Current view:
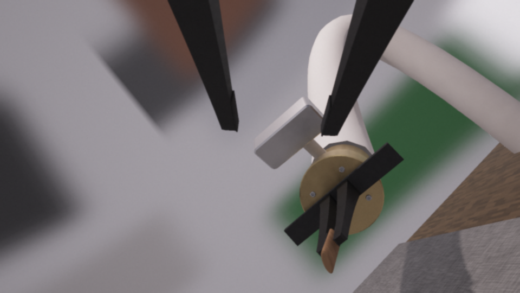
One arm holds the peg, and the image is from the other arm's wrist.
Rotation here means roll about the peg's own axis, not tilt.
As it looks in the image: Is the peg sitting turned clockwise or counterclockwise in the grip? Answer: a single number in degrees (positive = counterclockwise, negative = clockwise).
-23
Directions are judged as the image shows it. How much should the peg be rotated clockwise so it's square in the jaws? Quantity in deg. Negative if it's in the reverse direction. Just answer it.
-23
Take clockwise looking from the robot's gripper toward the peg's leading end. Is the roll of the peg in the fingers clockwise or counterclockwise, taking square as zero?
Counterclockwise
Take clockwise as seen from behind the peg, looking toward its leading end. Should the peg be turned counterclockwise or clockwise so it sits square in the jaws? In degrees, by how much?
23 degrees clockwise
